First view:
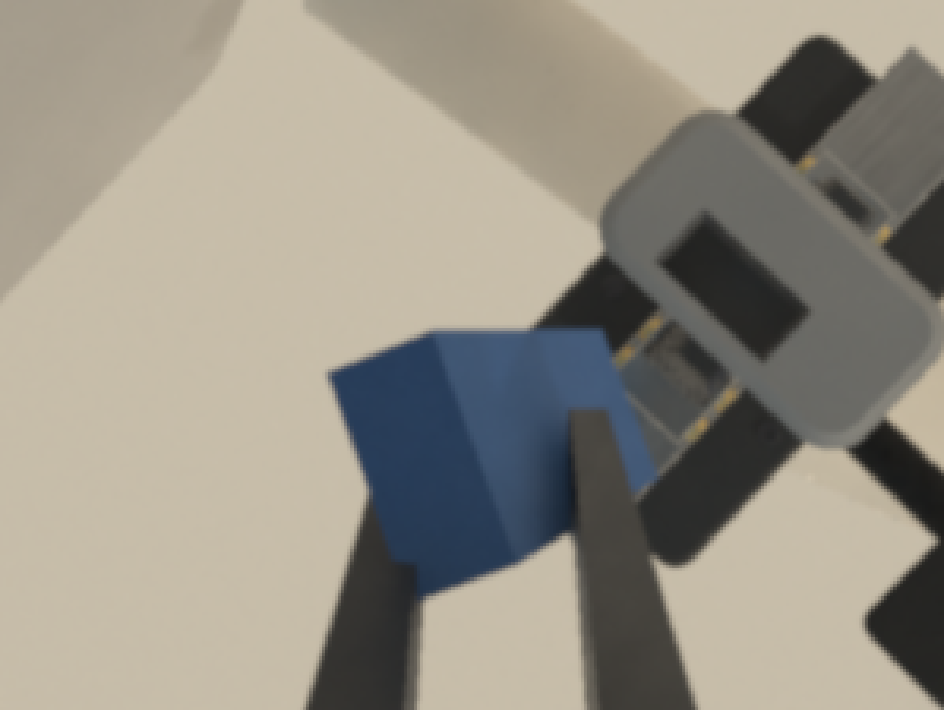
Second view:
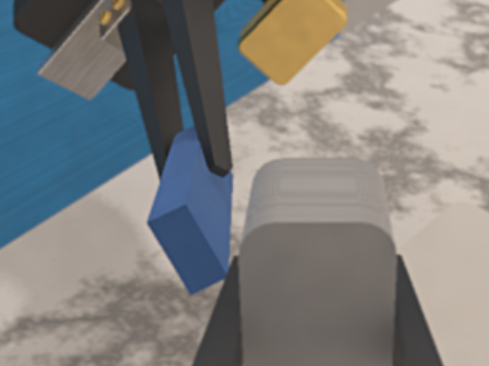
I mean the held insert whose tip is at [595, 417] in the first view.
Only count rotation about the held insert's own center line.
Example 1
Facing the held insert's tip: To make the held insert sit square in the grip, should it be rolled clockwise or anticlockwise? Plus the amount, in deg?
anticlockwise, 21°

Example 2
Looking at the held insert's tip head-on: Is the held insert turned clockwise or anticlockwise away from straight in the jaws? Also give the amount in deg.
clockwise, 21°
